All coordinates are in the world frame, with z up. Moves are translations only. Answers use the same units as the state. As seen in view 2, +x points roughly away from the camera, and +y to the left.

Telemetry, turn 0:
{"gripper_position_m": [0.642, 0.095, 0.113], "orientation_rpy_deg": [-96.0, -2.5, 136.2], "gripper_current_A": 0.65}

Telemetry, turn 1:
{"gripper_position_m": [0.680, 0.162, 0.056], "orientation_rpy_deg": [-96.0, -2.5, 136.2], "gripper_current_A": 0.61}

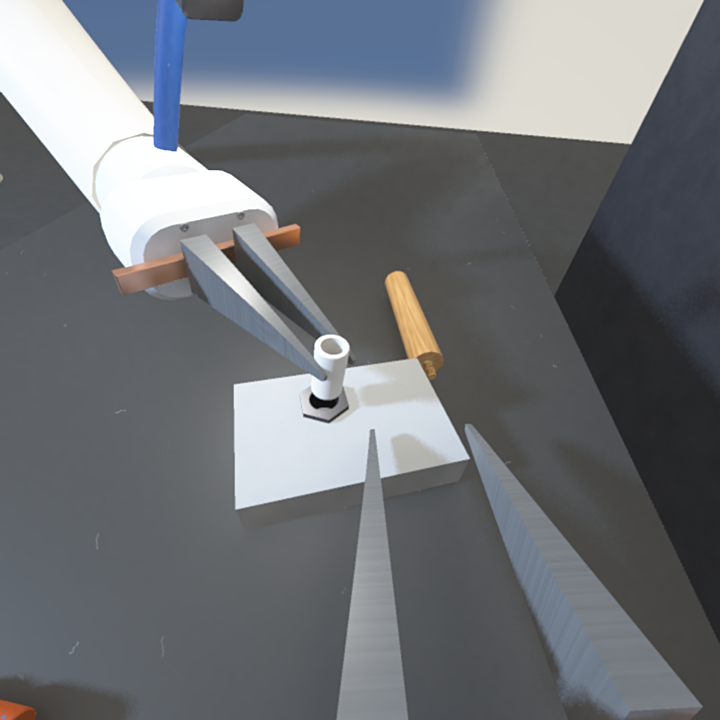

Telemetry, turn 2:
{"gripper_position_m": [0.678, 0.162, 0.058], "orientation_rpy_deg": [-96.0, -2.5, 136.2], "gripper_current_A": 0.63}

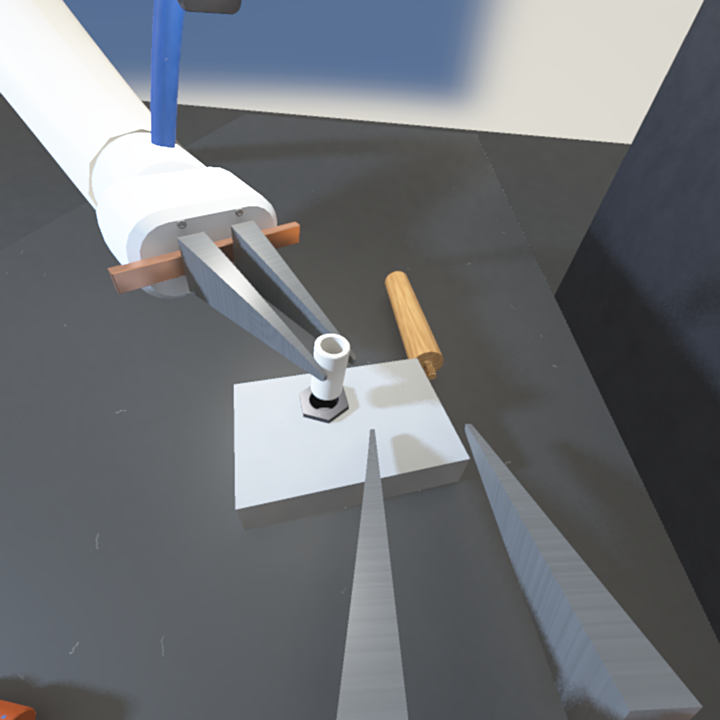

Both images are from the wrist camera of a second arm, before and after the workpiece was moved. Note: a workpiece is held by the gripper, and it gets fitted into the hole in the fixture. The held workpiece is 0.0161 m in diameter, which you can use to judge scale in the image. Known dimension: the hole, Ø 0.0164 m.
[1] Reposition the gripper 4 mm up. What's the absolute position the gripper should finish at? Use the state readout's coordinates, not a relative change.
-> [0.678, 0.162, 0.062]

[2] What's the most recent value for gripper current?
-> 0.63 A

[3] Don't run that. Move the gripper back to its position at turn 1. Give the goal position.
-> [0.680, 0.162, 0.056]

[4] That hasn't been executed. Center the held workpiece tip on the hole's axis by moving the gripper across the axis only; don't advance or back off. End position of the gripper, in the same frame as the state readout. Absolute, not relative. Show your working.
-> Now at [0.678, 0.162, 0.058]
Move by [0.002, 0.002, 0.000]
x: 0.678 + 0.002 = 0.680
y: 0.162 + 0.002 = 0.164
z: 0.058 + 0.000 = 0.058
Answer: [0.680, 0.164, 0.058]
